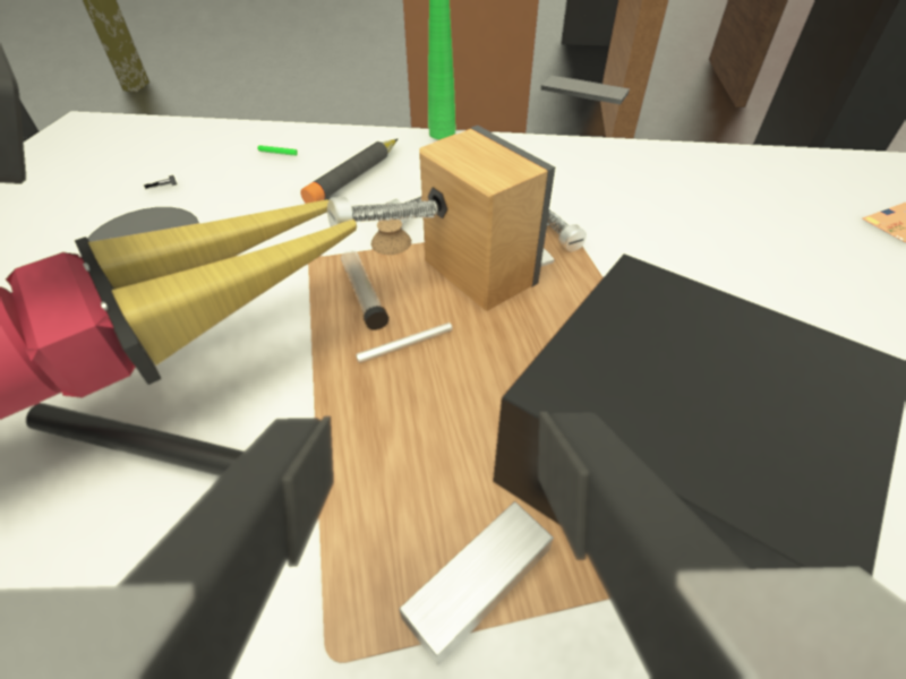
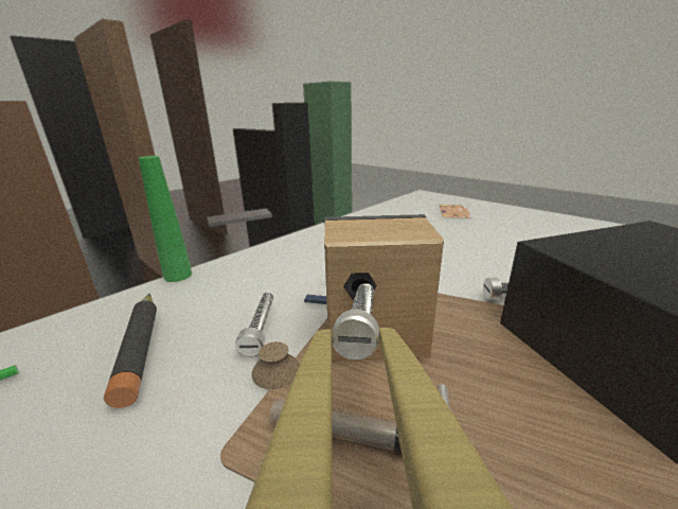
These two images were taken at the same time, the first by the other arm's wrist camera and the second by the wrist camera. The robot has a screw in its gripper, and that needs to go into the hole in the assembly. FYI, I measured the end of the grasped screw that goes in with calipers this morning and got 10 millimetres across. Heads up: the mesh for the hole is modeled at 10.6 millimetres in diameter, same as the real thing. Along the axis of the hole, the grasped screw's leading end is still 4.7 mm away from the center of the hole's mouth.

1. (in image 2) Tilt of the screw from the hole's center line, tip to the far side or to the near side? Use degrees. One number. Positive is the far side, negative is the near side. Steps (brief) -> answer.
Tip at (365, 291)
50 mm back along its center line: (357, 325)
If it were straight, that would be at (376, 349)
The difference has a component of 23.5 px to the near side
At about 1.84 px/mm, that's 23.5 / 1.84 = 12.8 mm
Its back end leans asin(12.8 / 50) = 15° that way, so its tip points to the far side
Final answer: 15
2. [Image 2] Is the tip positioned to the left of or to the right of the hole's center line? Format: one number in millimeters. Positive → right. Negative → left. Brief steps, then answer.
Tip at (365, 291), hole at (360, 286)
Gap along the axis ≈ 4.7 mm
Pushed straight in, it lands at (365, 287)
Its miss has a component of 4.7 px right
Scale that way ≈ 1.69 px/mm
Offset = 4.7 / 1.69 = 2.8 mm
Final answer: 2.8
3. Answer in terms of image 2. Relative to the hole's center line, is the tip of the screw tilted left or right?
right
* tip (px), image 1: (433, 208)
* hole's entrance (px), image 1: (436, 203)
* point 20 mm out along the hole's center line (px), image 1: (410, 214)
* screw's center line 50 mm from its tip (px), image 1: (355, 213)
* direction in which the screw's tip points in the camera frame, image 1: [0.86, -0.18, 0.47]
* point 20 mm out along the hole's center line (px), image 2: (363, 305)
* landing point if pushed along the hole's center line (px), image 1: (439, 206)
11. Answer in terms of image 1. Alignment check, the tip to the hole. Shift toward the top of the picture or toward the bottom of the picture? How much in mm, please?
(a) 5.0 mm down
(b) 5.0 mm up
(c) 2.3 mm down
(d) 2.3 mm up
d
